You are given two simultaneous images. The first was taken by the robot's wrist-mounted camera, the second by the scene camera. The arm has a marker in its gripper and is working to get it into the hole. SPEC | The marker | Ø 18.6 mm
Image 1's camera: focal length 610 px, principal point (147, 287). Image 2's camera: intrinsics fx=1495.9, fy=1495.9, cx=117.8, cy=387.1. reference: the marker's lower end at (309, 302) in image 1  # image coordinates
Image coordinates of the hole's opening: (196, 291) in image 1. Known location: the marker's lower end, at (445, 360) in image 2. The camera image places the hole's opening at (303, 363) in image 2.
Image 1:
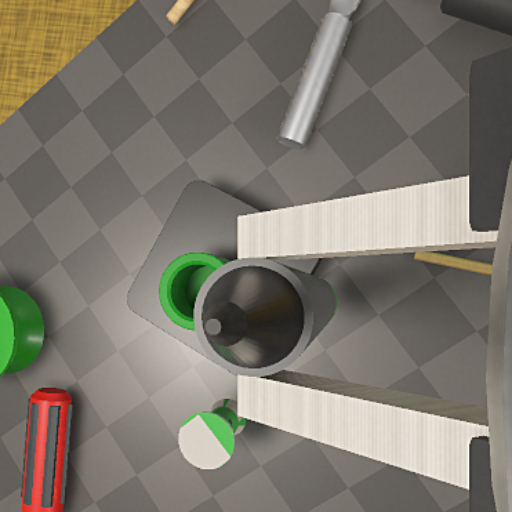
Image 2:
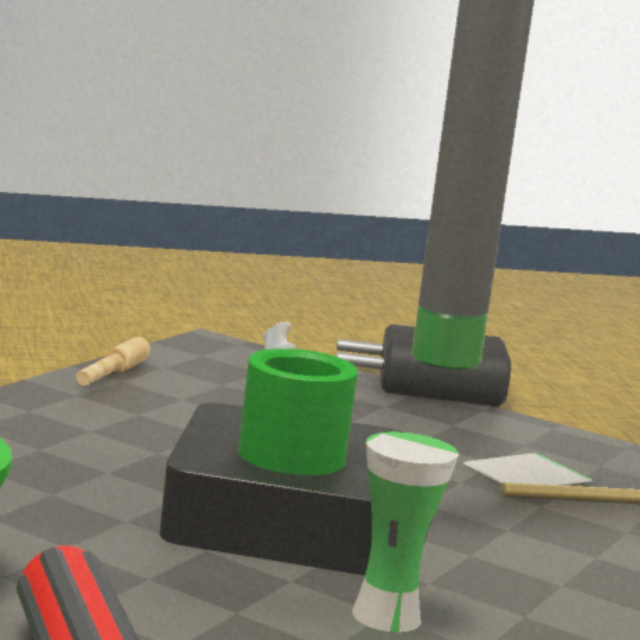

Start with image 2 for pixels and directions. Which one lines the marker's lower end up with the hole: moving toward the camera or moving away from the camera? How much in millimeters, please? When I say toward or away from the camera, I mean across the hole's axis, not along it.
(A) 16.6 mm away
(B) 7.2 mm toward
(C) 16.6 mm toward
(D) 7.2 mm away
C

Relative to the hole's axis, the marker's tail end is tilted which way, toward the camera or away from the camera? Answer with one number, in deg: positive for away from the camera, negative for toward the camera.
-0.2

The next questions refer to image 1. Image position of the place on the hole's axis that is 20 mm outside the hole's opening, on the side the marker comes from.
(182, 291)

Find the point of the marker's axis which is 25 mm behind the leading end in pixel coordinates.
(303, 303)

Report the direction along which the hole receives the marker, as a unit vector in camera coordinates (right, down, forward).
[0.31, 0.00, 0.95]

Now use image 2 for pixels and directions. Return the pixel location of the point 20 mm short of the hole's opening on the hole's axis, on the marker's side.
(312, 290)

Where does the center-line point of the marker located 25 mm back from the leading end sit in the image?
(458, 271)

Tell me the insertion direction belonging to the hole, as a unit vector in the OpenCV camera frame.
[-0.09, 0.95, 0.30]

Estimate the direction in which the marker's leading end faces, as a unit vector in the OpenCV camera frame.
[-0.07, 0.95, 0.30]

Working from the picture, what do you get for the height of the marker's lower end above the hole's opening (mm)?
1.5

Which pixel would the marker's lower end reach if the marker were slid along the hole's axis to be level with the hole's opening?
(444, 366)

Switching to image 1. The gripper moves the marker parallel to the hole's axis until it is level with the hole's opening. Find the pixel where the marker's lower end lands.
(309, 302)
